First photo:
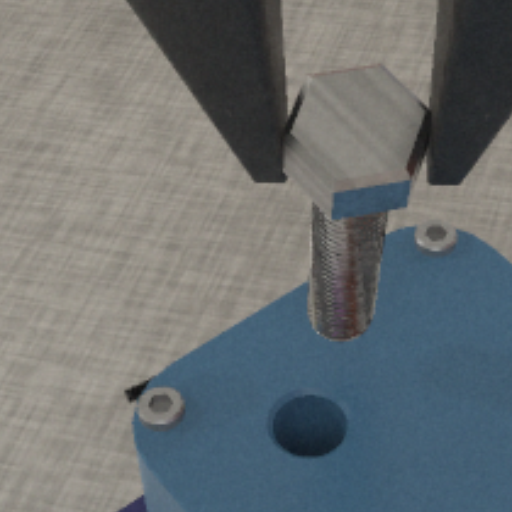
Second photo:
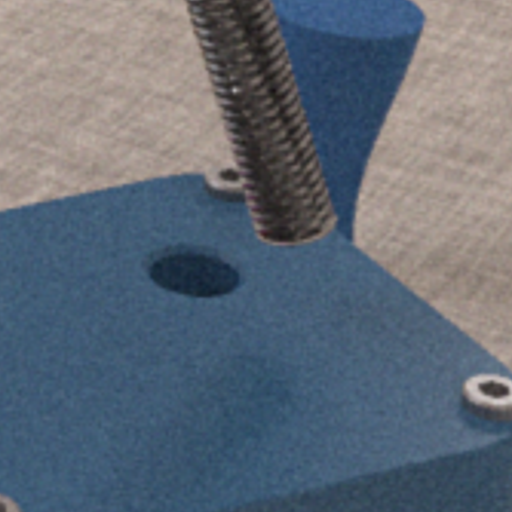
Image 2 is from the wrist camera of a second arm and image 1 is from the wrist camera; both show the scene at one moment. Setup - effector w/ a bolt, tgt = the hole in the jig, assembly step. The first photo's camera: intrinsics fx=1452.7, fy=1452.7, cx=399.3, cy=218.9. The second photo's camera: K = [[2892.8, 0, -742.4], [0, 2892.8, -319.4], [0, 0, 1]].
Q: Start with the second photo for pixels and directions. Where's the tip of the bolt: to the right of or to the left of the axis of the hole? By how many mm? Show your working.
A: Tip at (296, 228), hole at (194, 270)
Gap along the axis ≈ 8.6 mm
Pushed straight in, it lands at (292, 303)
Its miss has a component of 99.0 px to the right
Scale that way ≈ 10.53 px/mm
Offset = 99.0 / 10.53 = 9.4 mm
Answer: 9.4 mm right
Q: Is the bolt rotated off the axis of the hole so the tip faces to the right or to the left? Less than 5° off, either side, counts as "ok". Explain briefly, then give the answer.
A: Tip at (296, 228)
20 mm back along its center line: (243, 49)
If it were straight, that would be at (306, 46)
The difference has a component of 62.8 px to the left
At about 10.99 px/mm, that's 62.8 / 10.99 = 5.7 mm
Its back end leans asin(5.7 / 20) = 17° that way, so its tip points to the right
Answer: Right
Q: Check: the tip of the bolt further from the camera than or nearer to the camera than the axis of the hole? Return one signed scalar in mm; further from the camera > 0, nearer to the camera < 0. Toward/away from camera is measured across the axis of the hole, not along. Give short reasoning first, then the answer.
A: The second photo: tip at (296, 228), hole at (194, 270)
The first photo: tip at (340, 312), hole at (310, 422)
Let g be the gap along the axis, d the offset away from the second photo's camera, and s the offset to the right in the second photo
s ≈ 9.4 mm
In the second photo it looks 5.0 mm out along the axis: 0.86 g + 0.51 d - 0.01 s = 5.0
In the first photo it looks 3.9 mm across the axis (right is positive): -1.0 d - 0.05 s = 3.9
Solving: g = 8.5 mm, d = -4.4 mm
Answer: -4.4
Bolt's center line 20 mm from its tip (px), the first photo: (347, 239)
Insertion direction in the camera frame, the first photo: [-0.03, 0.68, 0.73]
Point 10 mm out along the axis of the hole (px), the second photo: (198, 183)
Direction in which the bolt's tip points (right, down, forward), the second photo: [0.34, 0.91, 0.24]
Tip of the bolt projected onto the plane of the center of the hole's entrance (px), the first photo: (340, 356)
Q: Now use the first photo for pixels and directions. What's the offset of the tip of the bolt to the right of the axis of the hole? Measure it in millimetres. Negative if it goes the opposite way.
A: 3.8
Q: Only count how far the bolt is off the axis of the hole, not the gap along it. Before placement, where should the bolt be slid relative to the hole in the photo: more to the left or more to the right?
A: It should be slid more to the left.
